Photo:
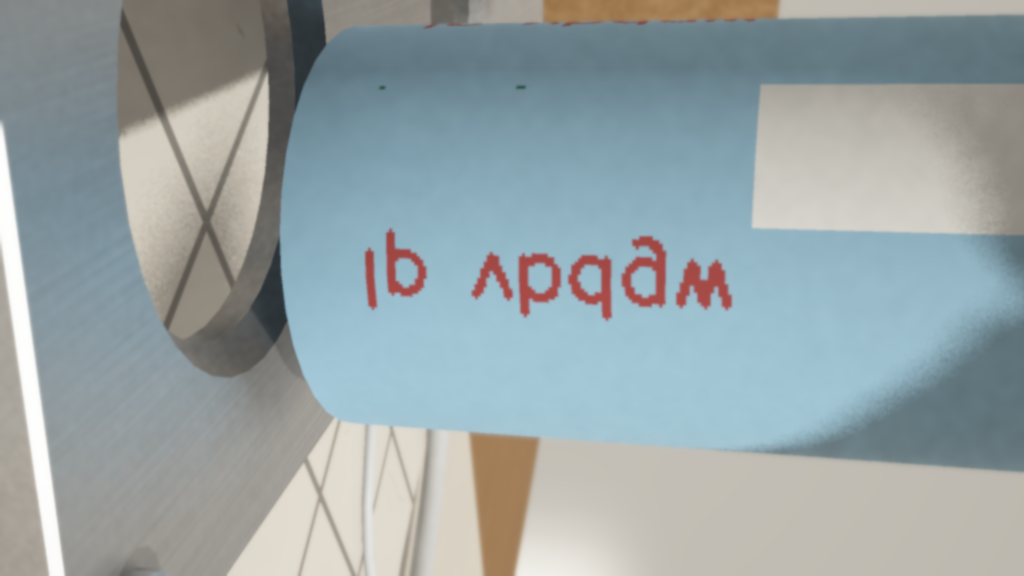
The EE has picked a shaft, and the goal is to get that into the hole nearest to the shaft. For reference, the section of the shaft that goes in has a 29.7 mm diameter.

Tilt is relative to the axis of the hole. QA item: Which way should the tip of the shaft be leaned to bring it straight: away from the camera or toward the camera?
The tip should be leaned 7° toward the camera.
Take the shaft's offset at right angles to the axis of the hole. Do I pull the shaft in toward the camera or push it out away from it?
Pull it in toward the camera, 15 mm.
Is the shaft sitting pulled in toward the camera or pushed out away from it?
Pushed out away from the camera, 15 mm.
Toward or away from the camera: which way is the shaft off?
Away from the camera
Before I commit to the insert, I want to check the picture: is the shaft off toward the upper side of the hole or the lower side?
It's off toward the lower side in the picture.
